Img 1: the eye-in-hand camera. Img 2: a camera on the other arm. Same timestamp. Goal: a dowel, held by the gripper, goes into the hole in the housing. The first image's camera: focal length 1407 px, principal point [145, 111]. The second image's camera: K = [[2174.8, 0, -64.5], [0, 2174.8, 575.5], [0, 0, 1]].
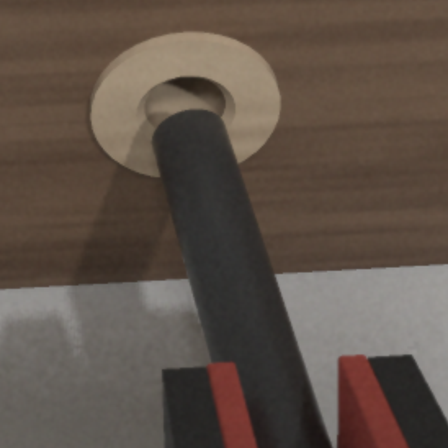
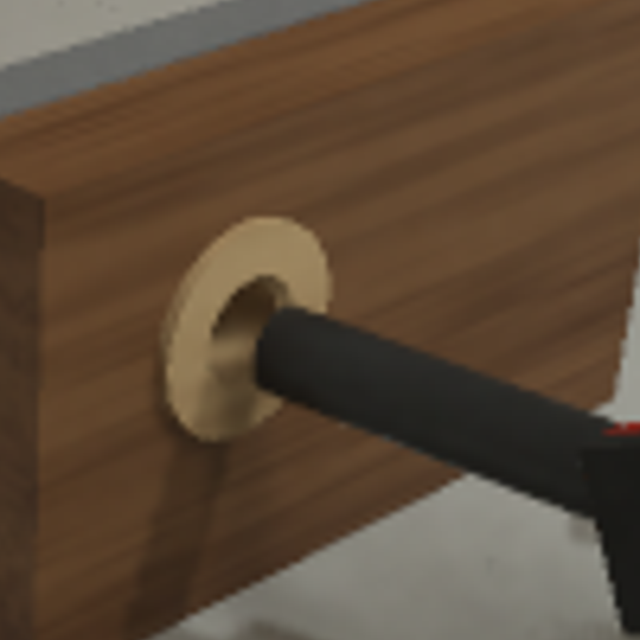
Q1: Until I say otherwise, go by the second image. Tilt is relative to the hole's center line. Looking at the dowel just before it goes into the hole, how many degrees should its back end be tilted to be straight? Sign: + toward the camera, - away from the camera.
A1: +6°

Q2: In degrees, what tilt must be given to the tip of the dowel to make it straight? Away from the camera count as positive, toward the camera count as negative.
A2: +6°

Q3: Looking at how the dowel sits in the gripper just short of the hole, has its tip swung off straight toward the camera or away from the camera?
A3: Its tip has swung 6° toward the camera.

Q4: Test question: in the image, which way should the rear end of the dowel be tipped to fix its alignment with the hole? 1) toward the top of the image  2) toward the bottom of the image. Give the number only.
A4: 2

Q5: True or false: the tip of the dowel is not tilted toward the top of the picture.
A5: True
